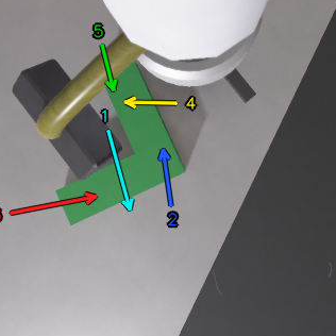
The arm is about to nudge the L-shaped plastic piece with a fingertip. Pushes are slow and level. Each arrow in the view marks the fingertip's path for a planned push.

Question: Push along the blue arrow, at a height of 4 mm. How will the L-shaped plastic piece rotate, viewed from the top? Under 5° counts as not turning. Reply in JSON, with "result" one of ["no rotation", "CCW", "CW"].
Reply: {"result": "CCW"}
